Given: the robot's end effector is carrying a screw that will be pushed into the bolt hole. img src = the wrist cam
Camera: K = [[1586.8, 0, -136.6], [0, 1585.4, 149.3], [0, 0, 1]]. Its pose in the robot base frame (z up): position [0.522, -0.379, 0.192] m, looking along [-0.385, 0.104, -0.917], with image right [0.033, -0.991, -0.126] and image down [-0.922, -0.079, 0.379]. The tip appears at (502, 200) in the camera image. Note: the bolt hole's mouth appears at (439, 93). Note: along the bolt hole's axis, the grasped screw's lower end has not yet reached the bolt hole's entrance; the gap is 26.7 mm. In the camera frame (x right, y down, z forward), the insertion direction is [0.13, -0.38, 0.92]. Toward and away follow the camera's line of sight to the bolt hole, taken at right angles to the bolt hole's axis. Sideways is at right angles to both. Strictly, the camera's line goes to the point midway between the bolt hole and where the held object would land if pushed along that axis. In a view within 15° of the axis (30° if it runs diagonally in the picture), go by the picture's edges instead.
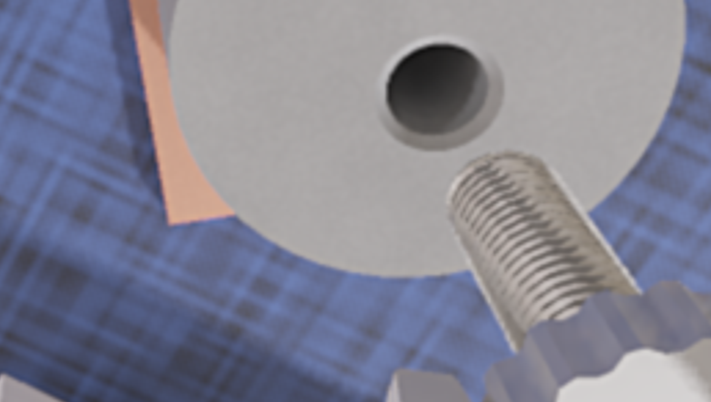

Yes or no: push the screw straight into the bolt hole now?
Yes. It's lined up and straight, so push it straight in.

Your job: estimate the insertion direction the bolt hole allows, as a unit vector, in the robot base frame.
[0.00, 0.00, -1.00]

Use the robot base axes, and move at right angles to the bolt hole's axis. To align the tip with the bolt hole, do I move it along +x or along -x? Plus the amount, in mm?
0 mm
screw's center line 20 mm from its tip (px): (567, 307)
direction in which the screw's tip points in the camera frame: [0.12, -0.38, 0.92]
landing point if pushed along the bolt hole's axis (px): (439, 94)
